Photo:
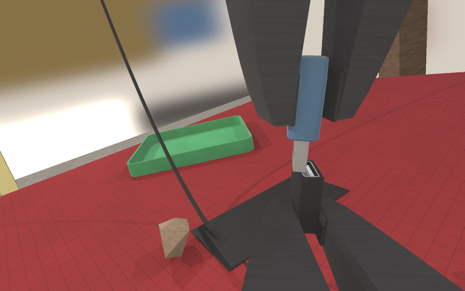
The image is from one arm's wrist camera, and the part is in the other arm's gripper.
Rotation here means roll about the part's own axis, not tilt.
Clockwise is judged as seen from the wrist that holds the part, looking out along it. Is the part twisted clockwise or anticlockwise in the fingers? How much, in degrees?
Clockwise, 30 degrees
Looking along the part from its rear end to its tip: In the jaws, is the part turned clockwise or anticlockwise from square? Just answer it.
Clockwise
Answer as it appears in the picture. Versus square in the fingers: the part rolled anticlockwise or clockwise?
Clockwise
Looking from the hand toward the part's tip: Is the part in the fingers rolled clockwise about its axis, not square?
Yes
